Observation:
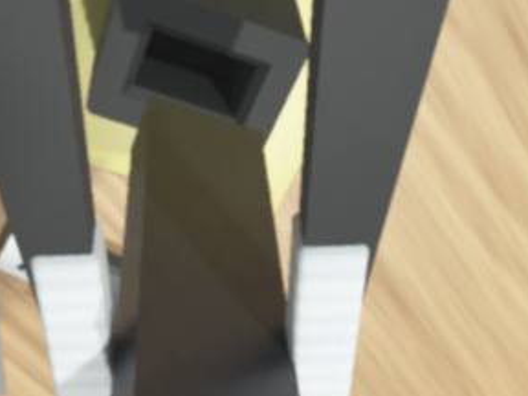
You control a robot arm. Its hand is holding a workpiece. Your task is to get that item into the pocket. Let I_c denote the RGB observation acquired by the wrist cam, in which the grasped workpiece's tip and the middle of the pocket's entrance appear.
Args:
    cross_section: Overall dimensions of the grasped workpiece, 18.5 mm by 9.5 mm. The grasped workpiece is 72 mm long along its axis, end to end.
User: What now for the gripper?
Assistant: It's lined up and straight, so guide it straight in.
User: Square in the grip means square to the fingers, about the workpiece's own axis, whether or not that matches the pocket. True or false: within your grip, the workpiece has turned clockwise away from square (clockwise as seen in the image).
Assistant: True
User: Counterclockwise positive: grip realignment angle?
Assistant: +22°
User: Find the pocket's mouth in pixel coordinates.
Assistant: [195, 79]
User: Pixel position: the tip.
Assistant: [195, 137]
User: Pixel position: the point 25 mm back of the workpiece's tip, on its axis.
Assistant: [198, 226]
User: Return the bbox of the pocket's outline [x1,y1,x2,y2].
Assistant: [132, 32, 258, 123]
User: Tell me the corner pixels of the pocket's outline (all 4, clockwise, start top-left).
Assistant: [151, 32], [258, 70], [235, 123], [132, 89]
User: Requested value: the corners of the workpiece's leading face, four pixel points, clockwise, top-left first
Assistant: [153, 98], [254, 132], [235, 173], [137, 142]
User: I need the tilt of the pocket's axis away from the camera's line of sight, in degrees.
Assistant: 25
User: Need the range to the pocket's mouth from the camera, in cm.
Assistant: 16.0 cm
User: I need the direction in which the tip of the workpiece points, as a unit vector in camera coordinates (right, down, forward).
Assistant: [0.03, -0.68, 0.73]
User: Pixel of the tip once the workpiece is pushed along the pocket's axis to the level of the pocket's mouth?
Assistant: [194, 79]
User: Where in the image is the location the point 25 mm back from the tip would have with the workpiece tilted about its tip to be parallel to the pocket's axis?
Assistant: [198, 226]
